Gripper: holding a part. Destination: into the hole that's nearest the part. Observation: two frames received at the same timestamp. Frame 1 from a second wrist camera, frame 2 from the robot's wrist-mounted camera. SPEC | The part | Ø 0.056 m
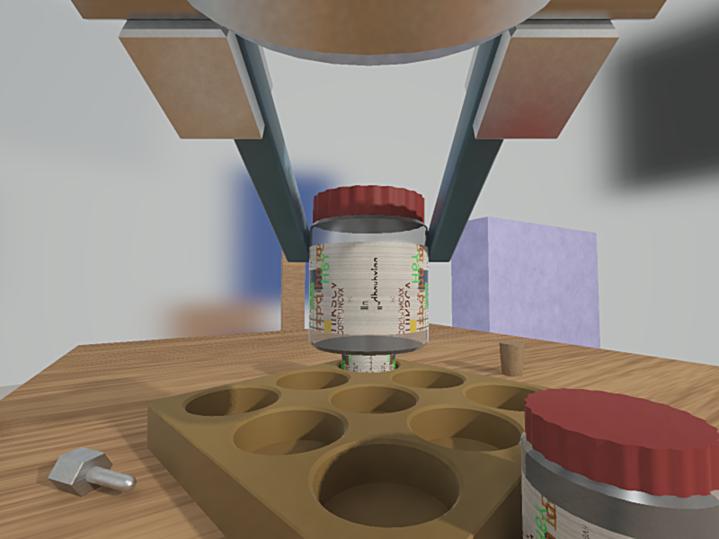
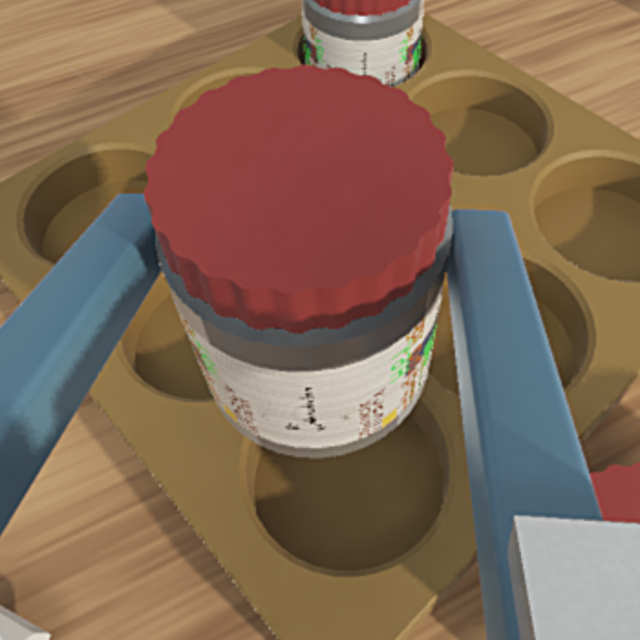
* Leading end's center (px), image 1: [368, 344]
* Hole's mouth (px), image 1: [385, 473]
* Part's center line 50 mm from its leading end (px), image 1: [368, 239]
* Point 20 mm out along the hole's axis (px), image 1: [385, 426]
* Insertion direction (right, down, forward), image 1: [0.00, 1.00, -0.05]
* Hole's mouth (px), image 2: [347, 459]
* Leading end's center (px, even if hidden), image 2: [318, 352]
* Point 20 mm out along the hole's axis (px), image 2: [346, 435]
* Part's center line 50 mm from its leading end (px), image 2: [305, 230]
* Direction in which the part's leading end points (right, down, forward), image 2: [0.01, 0.59, 0.81]
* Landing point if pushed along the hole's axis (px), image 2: [326, 434]
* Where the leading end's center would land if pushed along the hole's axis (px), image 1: [368, 464]
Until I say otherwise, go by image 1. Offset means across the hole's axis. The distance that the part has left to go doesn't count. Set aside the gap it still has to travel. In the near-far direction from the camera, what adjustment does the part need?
Move it nearer the camera.
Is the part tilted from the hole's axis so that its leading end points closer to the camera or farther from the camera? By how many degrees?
0°
